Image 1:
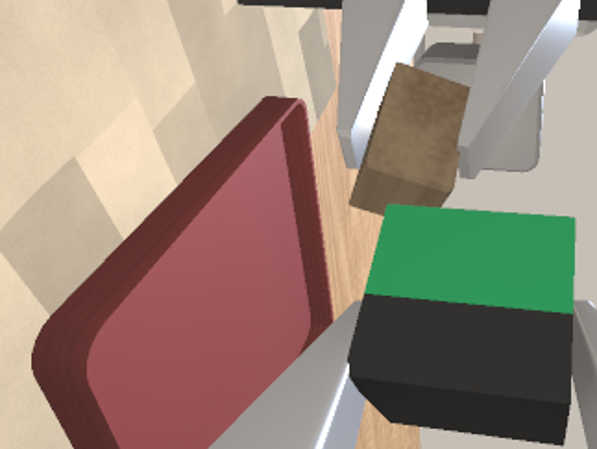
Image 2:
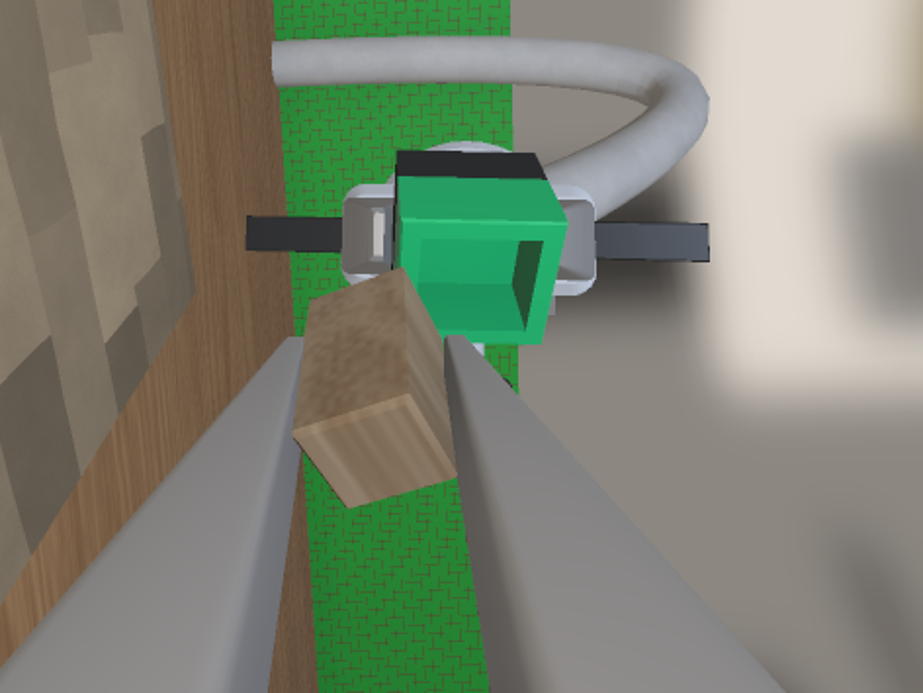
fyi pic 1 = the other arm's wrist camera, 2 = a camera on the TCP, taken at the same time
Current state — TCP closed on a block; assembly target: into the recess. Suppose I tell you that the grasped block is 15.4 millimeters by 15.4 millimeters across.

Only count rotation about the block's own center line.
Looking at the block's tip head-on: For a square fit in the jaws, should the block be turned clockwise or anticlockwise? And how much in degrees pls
24° anticlockwise
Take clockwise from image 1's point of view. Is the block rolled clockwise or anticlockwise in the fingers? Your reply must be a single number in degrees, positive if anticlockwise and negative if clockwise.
-24
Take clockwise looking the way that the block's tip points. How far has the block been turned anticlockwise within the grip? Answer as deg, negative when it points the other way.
24
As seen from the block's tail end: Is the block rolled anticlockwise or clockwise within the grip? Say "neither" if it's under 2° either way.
Anticlockwise
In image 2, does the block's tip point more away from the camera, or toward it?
Away
